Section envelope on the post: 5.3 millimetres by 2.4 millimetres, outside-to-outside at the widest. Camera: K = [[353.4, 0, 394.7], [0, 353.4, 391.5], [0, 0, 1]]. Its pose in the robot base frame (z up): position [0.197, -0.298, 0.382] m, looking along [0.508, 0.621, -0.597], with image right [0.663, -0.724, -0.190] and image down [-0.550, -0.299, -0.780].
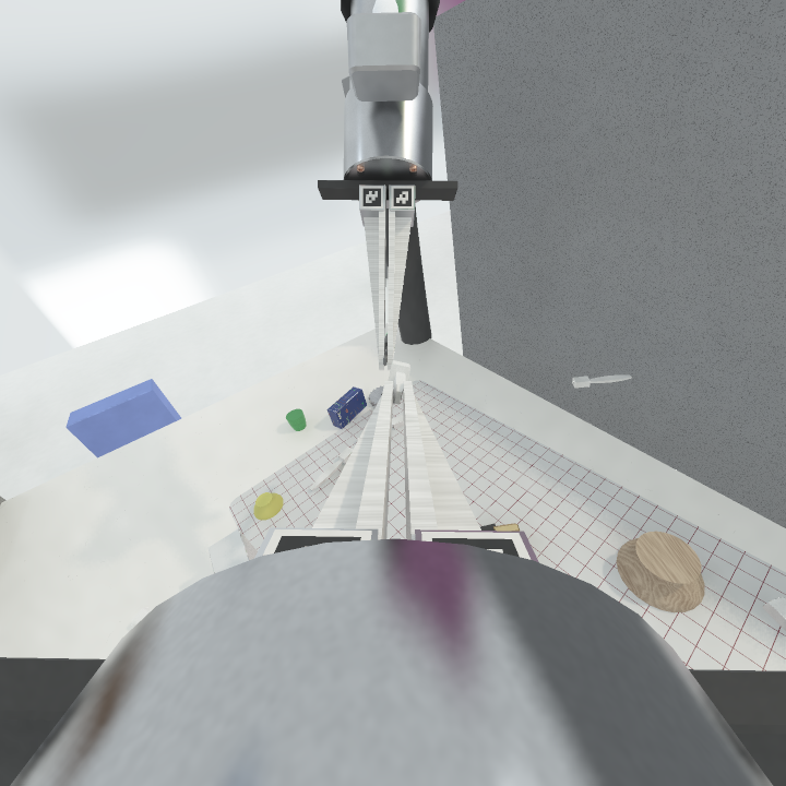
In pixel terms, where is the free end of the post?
[385, 361]
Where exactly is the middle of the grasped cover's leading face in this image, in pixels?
[398, 372]
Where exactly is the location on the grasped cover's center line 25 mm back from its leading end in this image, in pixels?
[398, 378]
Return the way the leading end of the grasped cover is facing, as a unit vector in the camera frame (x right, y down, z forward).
[0.01, -0.18, 0.98]
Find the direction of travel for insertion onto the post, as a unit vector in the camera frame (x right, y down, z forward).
[0.01, -0.27, 0.96]
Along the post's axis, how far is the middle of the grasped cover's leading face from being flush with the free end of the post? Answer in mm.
Can't tell exactly when looking along the axis: probably 0 to 10 mm. A side view would settle it.
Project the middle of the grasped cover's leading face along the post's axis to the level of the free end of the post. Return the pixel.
[398, 371]
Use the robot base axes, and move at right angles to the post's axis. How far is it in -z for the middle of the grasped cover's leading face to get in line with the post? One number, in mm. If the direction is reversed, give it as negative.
-7.8
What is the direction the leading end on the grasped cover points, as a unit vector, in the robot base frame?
[0.61, 0.65, -0.45]
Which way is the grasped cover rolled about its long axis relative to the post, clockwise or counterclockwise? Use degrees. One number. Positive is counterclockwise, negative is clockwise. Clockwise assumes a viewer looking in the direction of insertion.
-12
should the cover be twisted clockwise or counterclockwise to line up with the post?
counterclockwise
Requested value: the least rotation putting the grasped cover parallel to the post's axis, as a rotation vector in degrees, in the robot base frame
[4, -4, -1]
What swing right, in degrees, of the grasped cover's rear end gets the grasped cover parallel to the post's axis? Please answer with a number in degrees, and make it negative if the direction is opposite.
0
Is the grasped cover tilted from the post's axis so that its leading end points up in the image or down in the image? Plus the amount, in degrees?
5 deg down
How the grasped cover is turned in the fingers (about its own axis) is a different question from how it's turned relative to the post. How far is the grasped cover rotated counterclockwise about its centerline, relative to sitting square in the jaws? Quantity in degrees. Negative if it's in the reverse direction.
-12
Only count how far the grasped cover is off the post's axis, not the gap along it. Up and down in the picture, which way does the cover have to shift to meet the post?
Up
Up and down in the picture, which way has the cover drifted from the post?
Down
